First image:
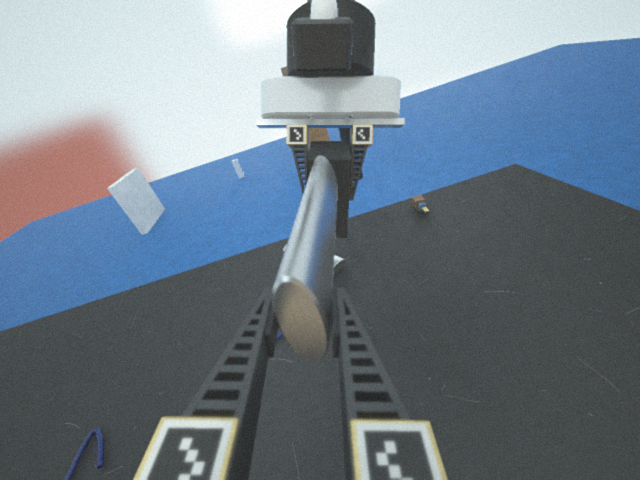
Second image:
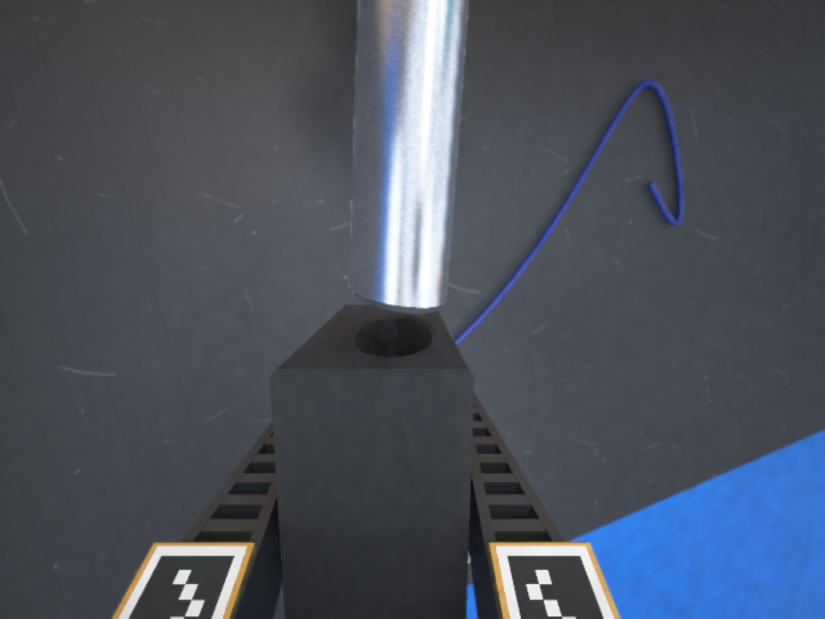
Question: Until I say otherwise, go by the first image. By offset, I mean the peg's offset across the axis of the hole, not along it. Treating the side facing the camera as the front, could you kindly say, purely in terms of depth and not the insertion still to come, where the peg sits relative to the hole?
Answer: In front of it

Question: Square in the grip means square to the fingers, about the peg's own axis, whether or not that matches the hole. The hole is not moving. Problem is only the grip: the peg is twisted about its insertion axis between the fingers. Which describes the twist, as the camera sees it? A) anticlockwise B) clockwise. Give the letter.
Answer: A

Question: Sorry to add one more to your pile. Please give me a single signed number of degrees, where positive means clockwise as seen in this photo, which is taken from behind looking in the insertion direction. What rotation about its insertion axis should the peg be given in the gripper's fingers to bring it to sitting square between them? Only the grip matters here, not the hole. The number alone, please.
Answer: 13

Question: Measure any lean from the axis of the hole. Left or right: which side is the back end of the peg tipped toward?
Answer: Left

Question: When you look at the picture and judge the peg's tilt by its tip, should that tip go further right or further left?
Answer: The tip should go further left.

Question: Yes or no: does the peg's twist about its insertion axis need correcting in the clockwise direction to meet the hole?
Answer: Yes

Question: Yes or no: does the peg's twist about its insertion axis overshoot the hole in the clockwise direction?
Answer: No

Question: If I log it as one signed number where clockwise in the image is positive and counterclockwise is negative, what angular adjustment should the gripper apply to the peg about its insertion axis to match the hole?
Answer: 13°
